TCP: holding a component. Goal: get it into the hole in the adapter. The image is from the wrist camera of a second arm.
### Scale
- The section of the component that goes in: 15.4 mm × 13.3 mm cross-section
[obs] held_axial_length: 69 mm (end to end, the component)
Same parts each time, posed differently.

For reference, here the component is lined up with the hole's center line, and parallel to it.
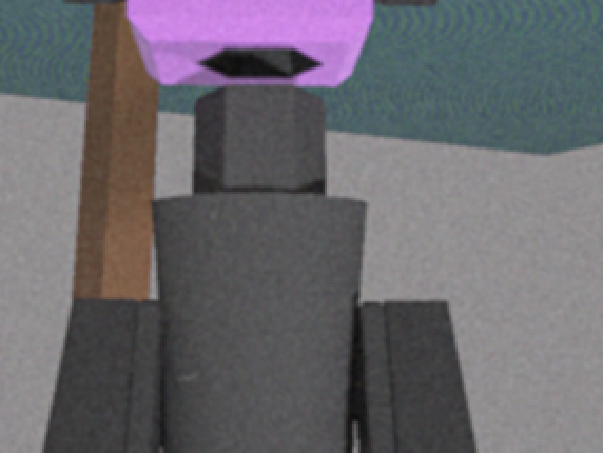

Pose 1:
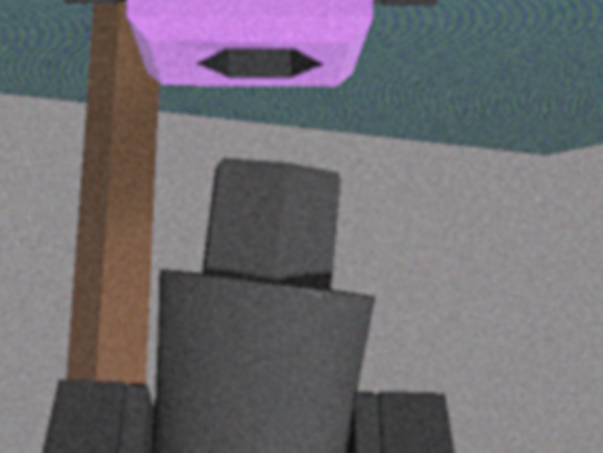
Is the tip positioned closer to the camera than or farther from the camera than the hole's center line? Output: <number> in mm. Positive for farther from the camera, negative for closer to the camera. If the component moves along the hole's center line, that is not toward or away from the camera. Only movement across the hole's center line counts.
-3

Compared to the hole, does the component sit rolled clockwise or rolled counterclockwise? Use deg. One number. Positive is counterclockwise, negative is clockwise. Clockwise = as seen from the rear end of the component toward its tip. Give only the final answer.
23

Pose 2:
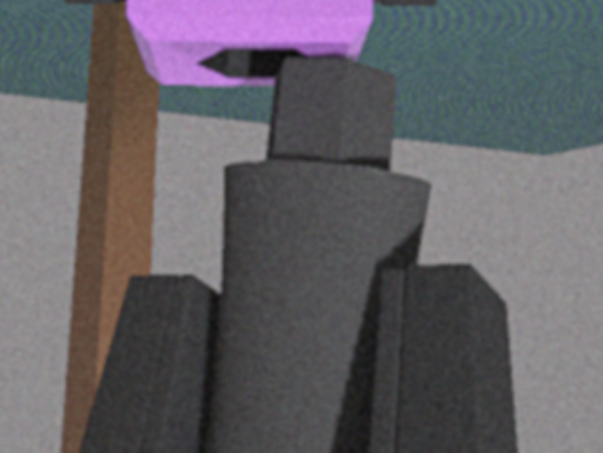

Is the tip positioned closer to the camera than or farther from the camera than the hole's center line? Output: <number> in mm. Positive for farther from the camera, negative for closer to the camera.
0

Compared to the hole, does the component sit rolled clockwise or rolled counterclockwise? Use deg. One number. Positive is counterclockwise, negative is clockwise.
24

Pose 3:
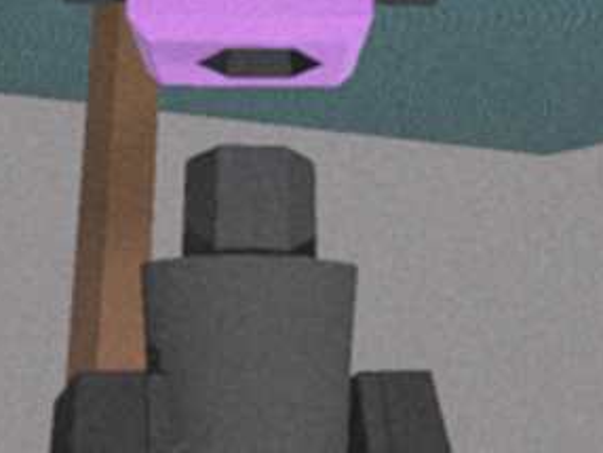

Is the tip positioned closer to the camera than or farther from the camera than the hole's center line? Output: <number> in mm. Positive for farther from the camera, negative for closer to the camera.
2

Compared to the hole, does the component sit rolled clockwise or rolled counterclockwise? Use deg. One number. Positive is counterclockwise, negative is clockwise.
-2

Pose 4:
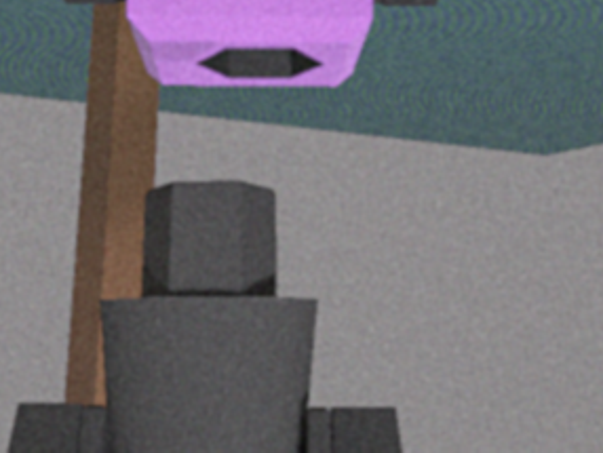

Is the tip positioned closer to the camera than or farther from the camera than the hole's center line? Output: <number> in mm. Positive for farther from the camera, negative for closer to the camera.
3

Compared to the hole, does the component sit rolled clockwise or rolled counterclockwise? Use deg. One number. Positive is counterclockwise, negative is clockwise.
1

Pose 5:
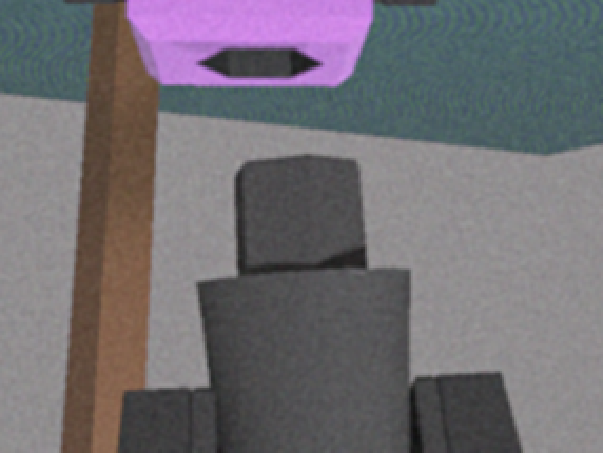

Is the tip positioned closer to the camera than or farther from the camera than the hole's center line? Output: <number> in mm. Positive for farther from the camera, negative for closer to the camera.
1

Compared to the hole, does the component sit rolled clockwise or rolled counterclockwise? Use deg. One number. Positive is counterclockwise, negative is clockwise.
21
